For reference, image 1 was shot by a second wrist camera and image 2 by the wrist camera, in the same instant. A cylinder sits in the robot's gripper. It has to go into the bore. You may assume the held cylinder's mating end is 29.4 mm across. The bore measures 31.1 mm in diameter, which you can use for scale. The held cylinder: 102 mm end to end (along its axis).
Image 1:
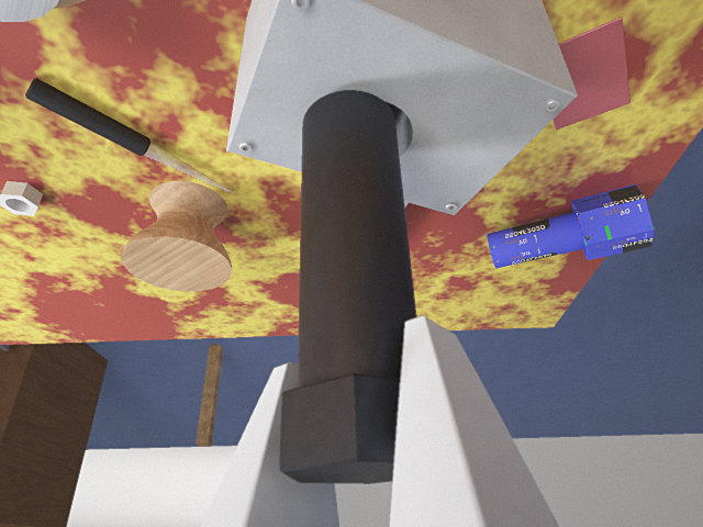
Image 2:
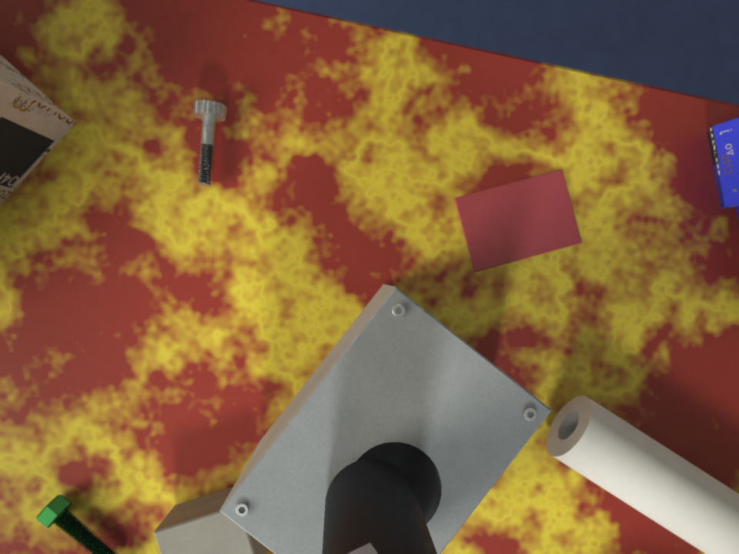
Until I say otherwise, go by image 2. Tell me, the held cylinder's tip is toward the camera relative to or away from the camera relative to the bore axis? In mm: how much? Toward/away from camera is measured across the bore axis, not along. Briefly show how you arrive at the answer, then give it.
Image 2: leading end at (370, 504), bore at (394, 489)
Image 1: leading end at (349, 127), bore at (365, 136)
Let g be the gap along the axis, d the offset away from image 2's camera, and s the offset to the right in image 2
s ≈ -8.3 mm
In image 2 it looks 3.1 mm out along the axis: 0.37 g + 0.93 d + 0.05 s = 3.1
In image 1 it looks -3.2 mm out along the axis: 0.7 g + 0.22 d + 0.68 s = -3.2
Solving: g = 2.6 mm, d = 2.7 mm
So: 2.7 mm away

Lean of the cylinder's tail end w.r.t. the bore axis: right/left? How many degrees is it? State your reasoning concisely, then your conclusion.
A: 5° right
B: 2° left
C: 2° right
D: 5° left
Leading end at (370, 504)
20 mm back along its center line: (374, 533)
If it were straight, that would be at (372, 533)
The difference has a component of 2.2 px right
At about 3.51 px/mm, that's 2.2 / 3.51 = 0.6 mm
Its tail end leans asin(0.6 / 20) = 2° that way, so its leading end points left
So: C

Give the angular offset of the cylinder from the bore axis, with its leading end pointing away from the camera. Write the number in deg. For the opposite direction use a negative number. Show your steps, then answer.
If it were straight, the cylinder would be seen about 23° from end-on
It's seen about 22° from end-on
Its tail end leans 23 - 22 = 1° toward the camera, so its leading end points away from the camera
So: 1

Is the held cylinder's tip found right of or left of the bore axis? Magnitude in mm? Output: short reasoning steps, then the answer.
Leading end at (370, 504), bore at (394, 489)
Gap along the axis ≈ 2.7 mm
Pushed straight in, it lands at (370, 501)
Its miss has a component of 25.2 px left
Scale that way ≈ 3.06 px/mm
Offset = 25.2 / 3.06 = 8.2 mm
So: 8.2 mm left
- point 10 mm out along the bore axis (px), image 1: (366, 159)
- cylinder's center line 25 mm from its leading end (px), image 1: (351, 189)
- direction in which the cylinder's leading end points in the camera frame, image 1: [-0.04, -0.87, 0.50]
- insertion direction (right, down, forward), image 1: [-0.02, -0.85, 0.52]
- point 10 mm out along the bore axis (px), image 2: (396, 502)
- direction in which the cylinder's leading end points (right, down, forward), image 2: [-0.05, 0.02, 1.00]
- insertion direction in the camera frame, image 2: [-0.02, 0.01, 1.00]
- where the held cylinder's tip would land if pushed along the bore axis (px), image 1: (348, 121)

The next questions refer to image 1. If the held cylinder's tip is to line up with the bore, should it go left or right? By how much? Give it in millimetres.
5.3 mm right

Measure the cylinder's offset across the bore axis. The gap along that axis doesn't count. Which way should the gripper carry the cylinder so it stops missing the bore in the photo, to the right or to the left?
It should carry it to the right.
